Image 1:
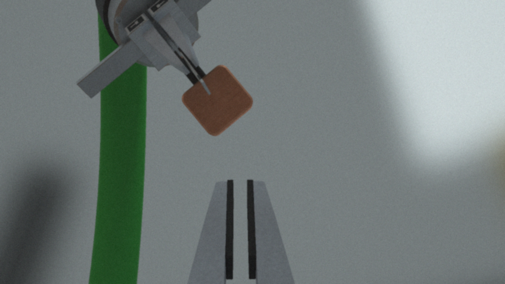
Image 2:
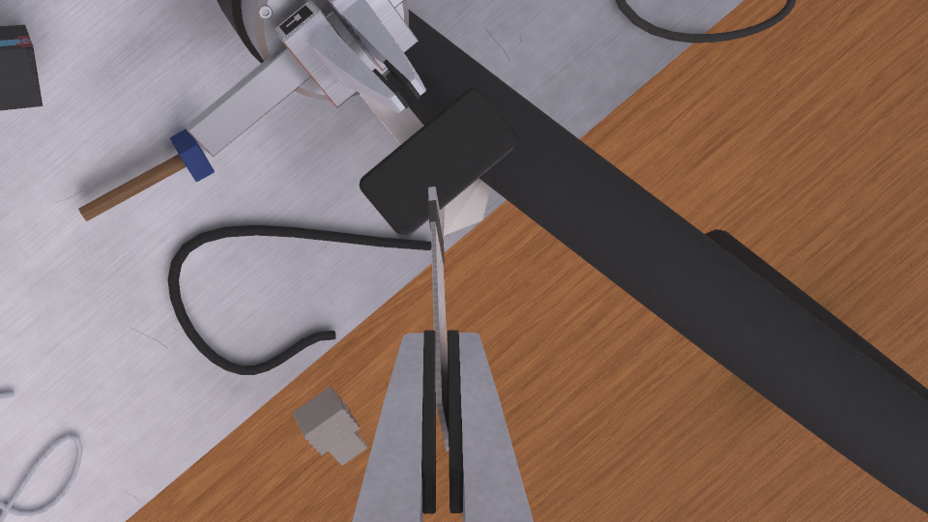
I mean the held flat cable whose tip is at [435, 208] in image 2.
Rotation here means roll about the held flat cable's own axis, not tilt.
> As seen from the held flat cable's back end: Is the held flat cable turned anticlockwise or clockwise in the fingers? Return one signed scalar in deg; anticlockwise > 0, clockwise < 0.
8

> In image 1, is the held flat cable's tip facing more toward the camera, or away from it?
Toward

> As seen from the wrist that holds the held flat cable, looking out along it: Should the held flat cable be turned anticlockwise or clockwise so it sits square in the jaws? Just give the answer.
Clockwise

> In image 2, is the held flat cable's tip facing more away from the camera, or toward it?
Away

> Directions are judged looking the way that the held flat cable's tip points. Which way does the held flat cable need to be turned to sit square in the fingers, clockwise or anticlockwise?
Clockwise
